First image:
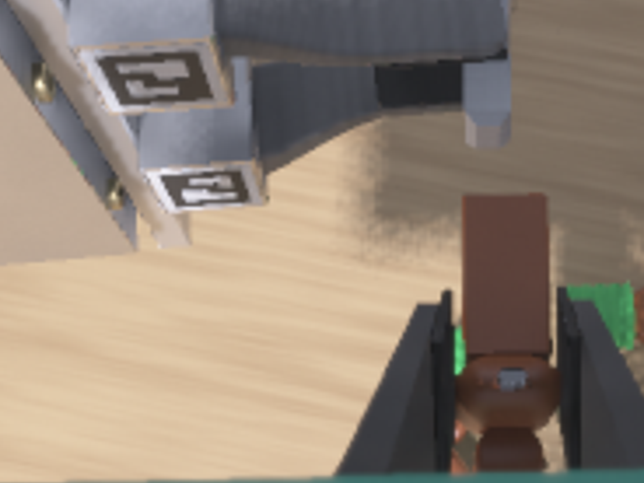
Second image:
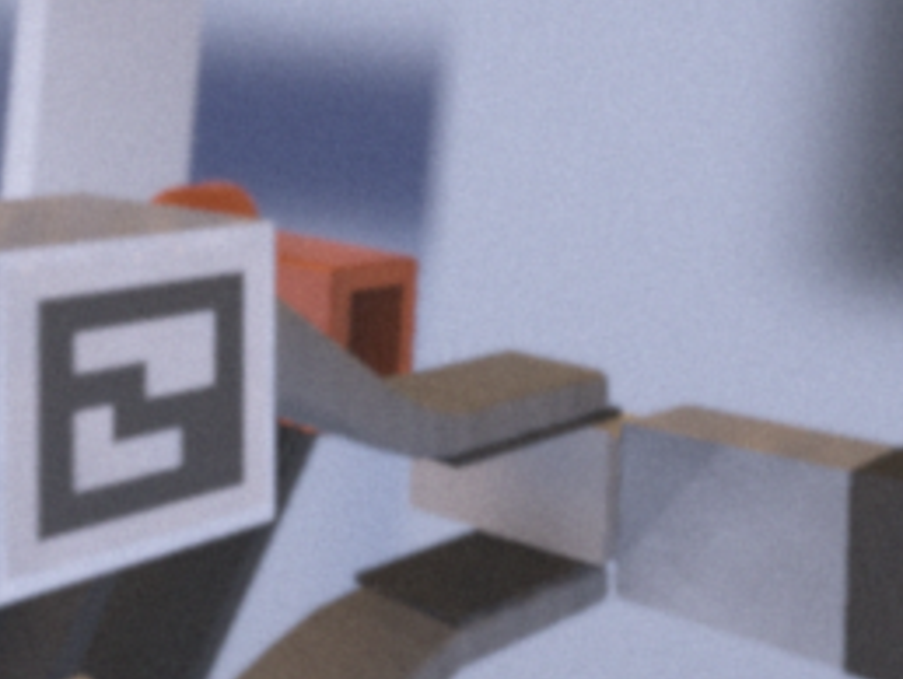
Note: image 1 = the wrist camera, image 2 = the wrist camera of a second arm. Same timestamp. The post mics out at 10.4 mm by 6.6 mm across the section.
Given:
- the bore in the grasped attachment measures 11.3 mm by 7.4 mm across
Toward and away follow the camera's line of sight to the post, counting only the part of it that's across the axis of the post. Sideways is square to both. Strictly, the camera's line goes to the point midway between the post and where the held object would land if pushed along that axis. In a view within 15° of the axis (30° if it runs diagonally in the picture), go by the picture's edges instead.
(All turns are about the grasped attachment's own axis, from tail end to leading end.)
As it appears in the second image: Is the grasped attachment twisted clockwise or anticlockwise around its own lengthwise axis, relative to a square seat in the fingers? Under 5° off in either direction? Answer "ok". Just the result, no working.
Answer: ok
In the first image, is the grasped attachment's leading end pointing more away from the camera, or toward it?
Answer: Away
